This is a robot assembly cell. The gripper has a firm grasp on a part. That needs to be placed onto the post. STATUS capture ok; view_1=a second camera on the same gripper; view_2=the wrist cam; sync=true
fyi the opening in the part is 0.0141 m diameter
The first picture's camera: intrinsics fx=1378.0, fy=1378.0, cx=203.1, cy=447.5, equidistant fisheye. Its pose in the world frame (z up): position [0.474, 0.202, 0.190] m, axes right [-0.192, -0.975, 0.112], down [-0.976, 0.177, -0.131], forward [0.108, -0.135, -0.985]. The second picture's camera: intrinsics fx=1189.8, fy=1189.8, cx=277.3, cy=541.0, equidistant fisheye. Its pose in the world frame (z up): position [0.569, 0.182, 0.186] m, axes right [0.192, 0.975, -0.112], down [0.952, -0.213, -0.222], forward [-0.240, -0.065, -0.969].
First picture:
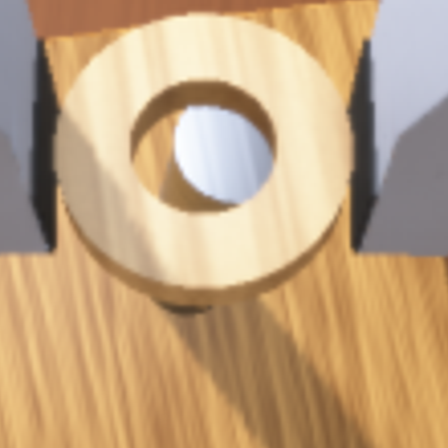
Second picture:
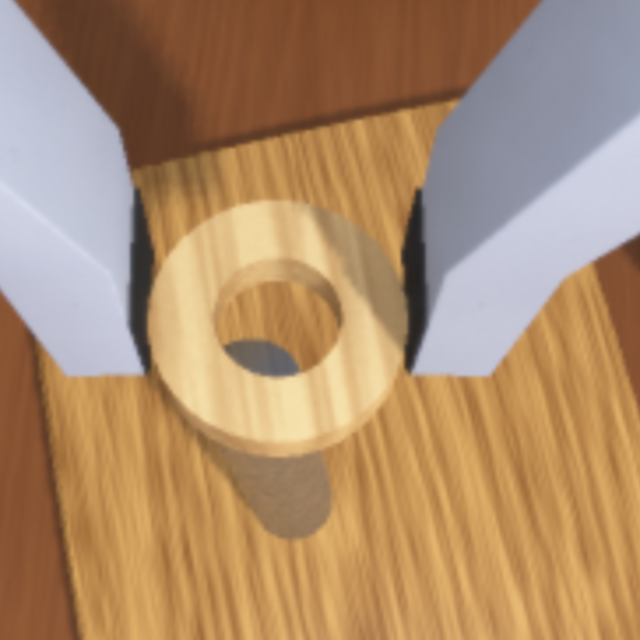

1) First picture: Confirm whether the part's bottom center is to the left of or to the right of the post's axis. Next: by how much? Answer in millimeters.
2.2 mm left
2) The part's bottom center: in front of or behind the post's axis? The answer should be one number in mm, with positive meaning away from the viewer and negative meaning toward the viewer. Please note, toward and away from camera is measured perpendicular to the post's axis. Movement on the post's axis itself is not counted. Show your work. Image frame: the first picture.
The first picture: bottom at (203, 170), post at (236, 145)
The second picture: bottom at (277, 337), post at (249, 388)
Let g be the gap along the axis, d the offset away from the first picture's camera, and s the offset to the right in the first picture
s ≈ -2.2 mm
In the first picture it looks -3.6 mm out along the axis: 0.37 g + 0.93 d + 0.02 s = -3.6
In the second picture it looks 4.2 mm out along the axis: 0.37 g - 0.71 d + 0.6 s = 4.2
Solving: g = 4.3 mm, d = -5.5 mm
Final answer: -5.5
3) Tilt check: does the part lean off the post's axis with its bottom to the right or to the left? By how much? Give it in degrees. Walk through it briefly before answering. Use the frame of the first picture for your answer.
Bottom at (203, 170)
10 mm back along its center line: (203, 131)
If it were straight, that would be at (215, 136)
The difference has a component of 13.2 px to the left
At about 10.84 px/mm, that's 13.2 / 10.84 = 1.2 mm
Its back end leans asin(1.2 / 10) = 7° that way, so its bottom points to the right
Final answer: 7° right
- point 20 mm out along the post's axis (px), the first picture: (266, 69)
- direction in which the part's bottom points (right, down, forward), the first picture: [0.00, 0.18, 0.98]
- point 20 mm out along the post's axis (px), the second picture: (222, 320)
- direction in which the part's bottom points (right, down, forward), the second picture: [0.00, 0.18, 0.98]
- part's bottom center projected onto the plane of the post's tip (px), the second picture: (281, 351)
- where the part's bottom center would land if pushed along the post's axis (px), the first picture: (198, 184)
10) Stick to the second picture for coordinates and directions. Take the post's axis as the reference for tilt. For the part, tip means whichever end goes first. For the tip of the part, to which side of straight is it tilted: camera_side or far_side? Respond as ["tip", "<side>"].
["tip", "far_side"]
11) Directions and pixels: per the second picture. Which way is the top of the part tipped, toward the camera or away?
toward
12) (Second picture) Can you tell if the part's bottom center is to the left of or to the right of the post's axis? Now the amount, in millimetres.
5.0 mm right
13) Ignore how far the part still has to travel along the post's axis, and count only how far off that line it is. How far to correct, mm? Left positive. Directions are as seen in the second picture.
5.0 mm
